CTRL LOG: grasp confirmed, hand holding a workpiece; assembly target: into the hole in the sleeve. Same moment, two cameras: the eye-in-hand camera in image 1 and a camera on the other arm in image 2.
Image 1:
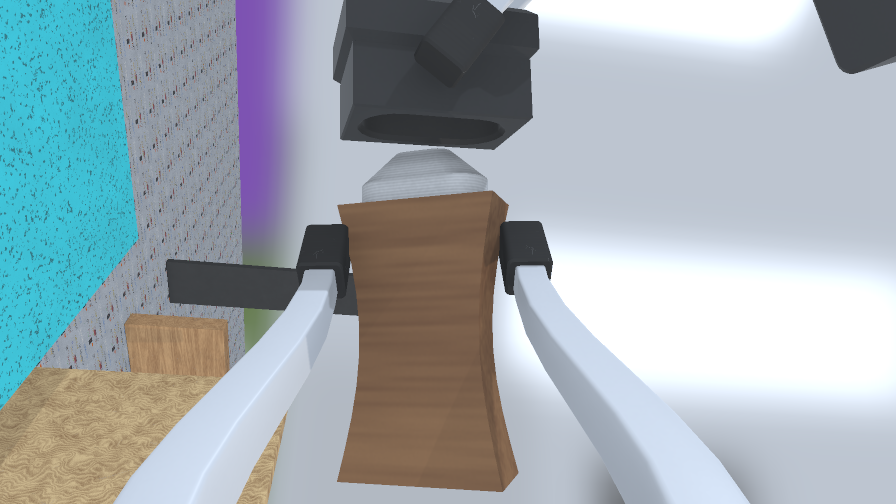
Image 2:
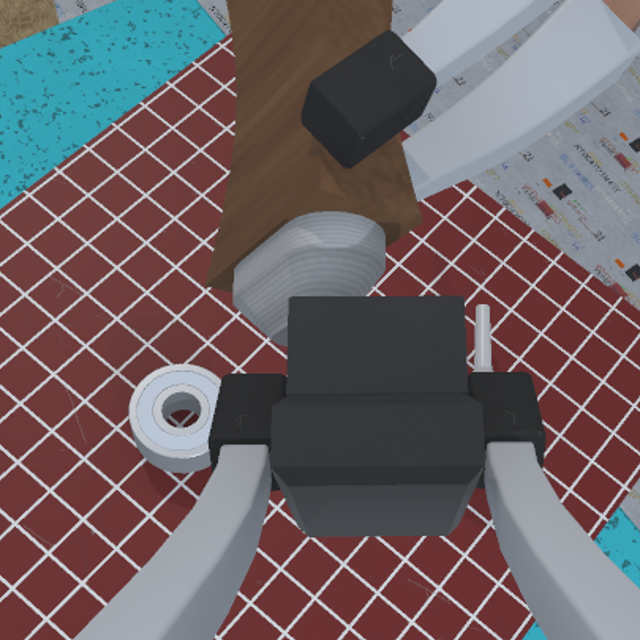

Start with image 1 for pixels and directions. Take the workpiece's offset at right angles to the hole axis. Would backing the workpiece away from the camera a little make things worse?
Yes

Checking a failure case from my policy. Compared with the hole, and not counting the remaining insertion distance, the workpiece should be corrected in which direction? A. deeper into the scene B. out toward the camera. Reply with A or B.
B

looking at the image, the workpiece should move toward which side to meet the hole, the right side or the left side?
the right side
